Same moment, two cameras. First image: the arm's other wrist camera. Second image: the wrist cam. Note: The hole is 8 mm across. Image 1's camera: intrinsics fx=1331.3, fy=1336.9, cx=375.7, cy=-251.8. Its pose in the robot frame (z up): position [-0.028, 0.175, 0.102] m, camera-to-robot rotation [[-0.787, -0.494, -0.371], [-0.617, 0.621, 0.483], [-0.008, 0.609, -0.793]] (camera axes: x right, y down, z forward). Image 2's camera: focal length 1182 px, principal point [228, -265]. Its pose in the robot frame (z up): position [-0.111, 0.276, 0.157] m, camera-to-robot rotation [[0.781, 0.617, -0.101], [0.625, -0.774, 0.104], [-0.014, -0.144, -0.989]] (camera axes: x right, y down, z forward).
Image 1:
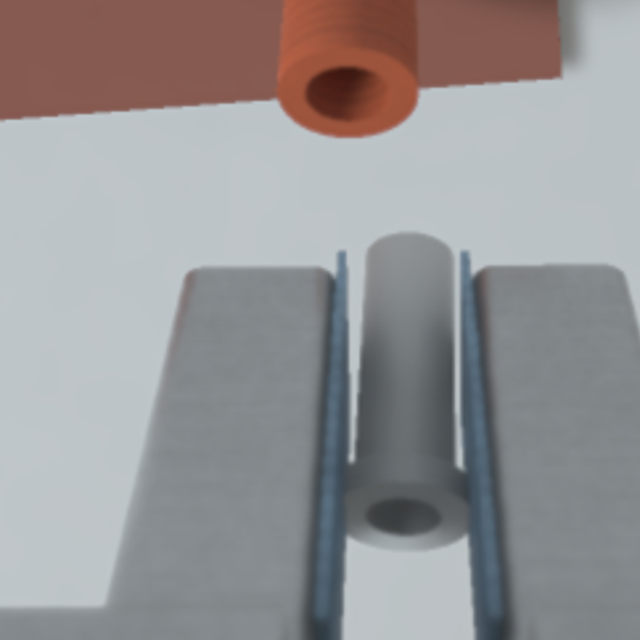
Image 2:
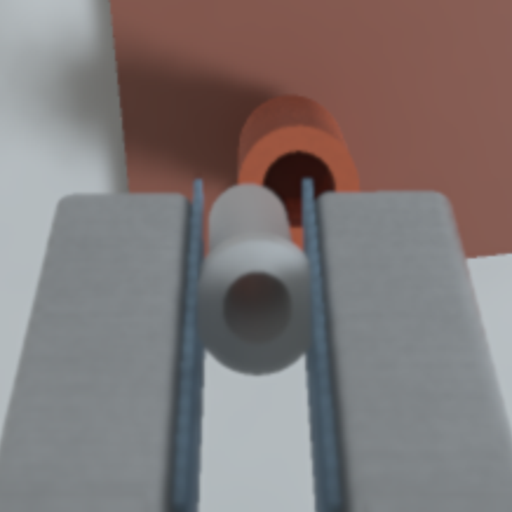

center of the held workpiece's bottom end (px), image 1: [409, 259]
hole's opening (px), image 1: [347, 94]
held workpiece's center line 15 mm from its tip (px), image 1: [405, 440]
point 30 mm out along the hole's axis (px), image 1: [337, 422]
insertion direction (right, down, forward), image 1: [0.01, -0.61, 0.79]
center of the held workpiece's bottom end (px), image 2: [247, 224]
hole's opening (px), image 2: [298, 189]
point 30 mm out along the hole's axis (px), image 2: [315, 274]
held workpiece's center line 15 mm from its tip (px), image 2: [254, 282]
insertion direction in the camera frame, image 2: [0.01, 0.14, 0.99]
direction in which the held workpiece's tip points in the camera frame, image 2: [-0.02, 0.10, 0.99]
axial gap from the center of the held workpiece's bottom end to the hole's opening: 16.4 mm
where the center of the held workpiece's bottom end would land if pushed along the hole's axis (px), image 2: [247, 184]
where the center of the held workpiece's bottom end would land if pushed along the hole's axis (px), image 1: [407, 97]
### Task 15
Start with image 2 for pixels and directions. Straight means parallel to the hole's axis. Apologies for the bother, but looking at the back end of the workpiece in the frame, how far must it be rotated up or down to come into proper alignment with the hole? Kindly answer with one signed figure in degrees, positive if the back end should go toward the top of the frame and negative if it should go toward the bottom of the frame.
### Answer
+3°
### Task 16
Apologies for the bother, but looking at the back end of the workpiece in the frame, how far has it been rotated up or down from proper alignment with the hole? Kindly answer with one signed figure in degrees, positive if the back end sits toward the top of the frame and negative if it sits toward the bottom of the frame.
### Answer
-3°
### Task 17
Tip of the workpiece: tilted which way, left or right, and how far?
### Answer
2° to the left
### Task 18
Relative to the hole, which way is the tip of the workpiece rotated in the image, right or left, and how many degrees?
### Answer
Left, 2 degrees
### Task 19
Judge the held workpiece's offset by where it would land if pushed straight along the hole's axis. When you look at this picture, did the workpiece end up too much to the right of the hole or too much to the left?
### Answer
left
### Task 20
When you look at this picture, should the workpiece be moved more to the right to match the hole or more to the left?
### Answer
right
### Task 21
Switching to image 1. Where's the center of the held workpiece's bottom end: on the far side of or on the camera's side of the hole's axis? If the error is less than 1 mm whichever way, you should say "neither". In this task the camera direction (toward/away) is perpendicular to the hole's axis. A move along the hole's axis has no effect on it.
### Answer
neither
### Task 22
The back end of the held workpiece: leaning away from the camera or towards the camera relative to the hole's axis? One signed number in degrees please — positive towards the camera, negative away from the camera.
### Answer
3
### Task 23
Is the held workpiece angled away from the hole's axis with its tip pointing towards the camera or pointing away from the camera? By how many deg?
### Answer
3 degrees away
